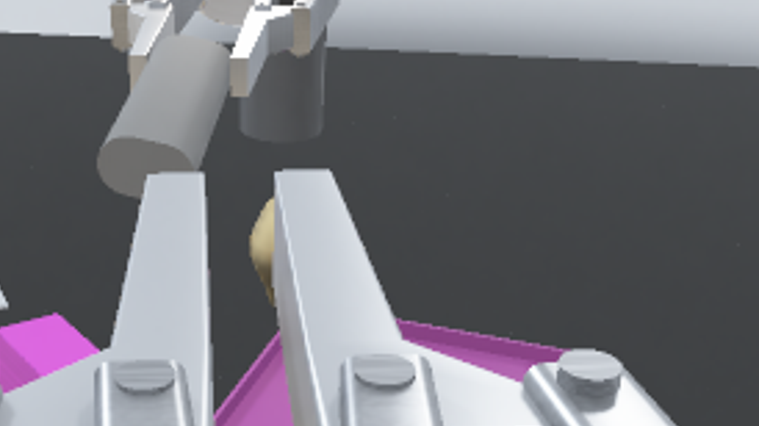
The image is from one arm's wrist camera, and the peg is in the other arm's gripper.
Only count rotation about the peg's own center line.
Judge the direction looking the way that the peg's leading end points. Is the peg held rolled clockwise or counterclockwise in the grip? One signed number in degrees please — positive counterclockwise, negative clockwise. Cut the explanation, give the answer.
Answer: 11
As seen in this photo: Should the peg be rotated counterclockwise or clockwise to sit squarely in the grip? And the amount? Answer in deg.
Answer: counterclockwise, 11°
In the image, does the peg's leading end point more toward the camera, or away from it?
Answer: toward
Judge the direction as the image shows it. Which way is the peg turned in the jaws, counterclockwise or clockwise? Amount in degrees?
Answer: clockwise, 11°
